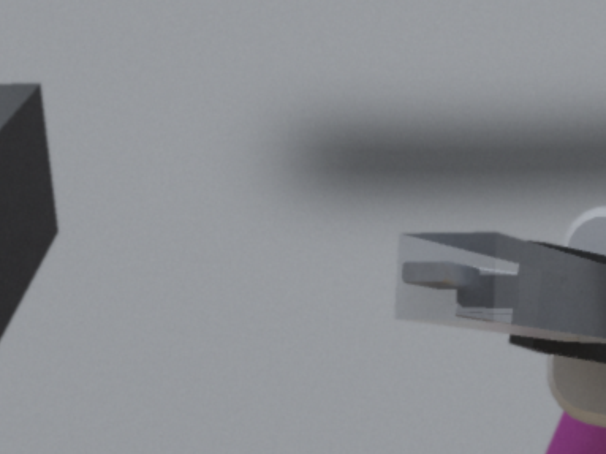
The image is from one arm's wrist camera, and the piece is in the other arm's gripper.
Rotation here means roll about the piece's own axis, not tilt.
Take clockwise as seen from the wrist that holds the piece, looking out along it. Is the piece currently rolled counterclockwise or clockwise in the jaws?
Clockwise
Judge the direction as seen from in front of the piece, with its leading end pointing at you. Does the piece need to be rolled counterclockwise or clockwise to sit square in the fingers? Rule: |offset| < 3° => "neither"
Clockwise
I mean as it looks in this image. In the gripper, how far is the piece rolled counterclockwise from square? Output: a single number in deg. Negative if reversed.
7
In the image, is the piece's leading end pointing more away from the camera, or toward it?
Toward
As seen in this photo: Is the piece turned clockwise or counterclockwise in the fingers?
Counterclockwise
